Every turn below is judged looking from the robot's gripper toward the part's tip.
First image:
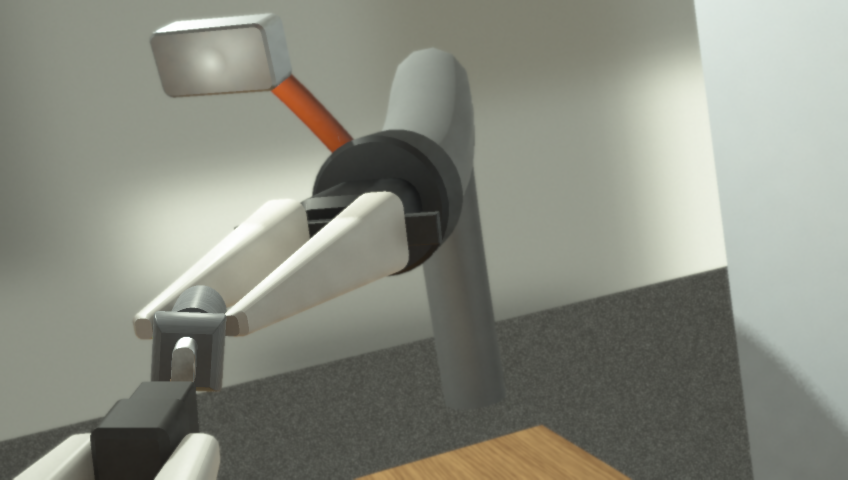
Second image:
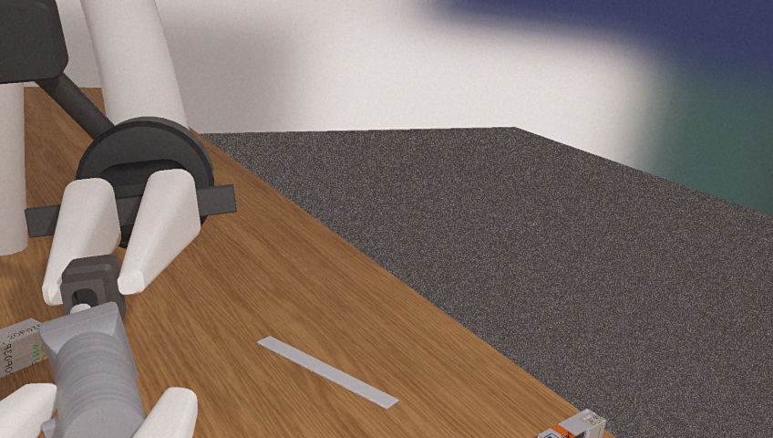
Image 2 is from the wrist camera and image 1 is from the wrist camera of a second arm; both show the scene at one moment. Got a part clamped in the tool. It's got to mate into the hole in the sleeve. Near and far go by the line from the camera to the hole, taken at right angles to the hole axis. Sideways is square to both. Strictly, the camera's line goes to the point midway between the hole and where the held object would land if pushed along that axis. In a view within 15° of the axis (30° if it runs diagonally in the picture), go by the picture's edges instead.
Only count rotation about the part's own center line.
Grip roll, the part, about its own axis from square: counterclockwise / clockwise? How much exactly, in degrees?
11 deg counterclockwise
